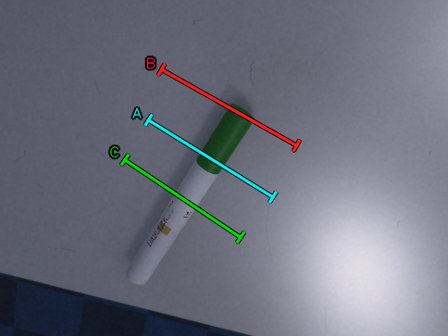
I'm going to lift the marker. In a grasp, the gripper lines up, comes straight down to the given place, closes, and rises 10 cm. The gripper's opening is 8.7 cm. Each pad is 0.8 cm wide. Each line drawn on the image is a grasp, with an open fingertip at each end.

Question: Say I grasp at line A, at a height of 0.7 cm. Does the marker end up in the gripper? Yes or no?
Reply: Yes
